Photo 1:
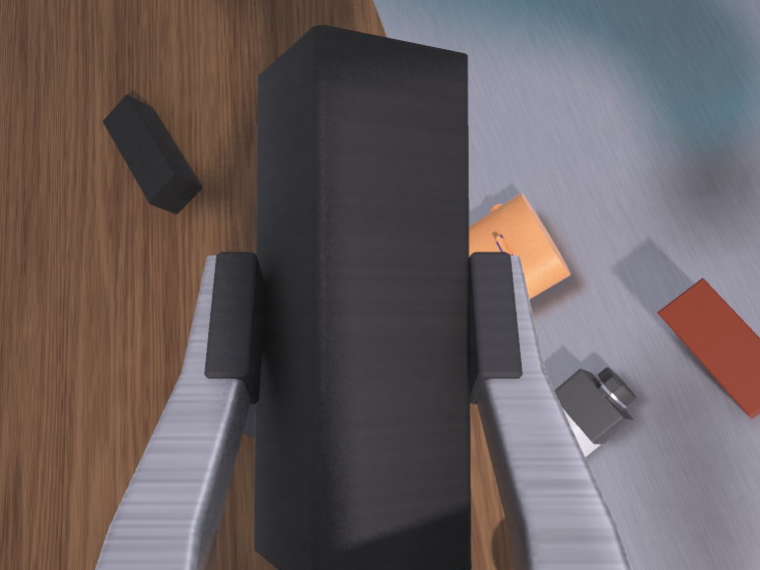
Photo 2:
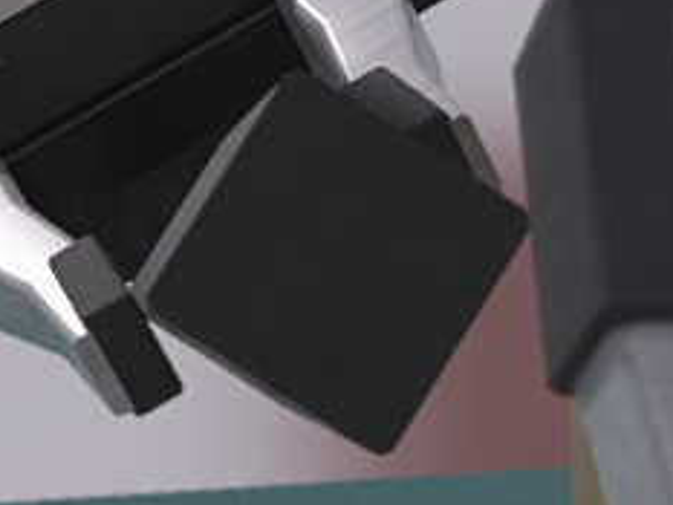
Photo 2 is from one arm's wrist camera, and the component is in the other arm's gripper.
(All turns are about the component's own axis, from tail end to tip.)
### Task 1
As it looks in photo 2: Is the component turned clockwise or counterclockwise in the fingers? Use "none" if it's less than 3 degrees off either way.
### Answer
Counterclockwise
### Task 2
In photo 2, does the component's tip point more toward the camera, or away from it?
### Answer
Toward
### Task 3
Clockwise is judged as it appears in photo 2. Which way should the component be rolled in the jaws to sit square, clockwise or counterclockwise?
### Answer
Clockwise
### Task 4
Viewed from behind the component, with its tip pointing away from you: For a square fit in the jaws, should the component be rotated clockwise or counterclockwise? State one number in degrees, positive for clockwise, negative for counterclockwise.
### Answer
-27
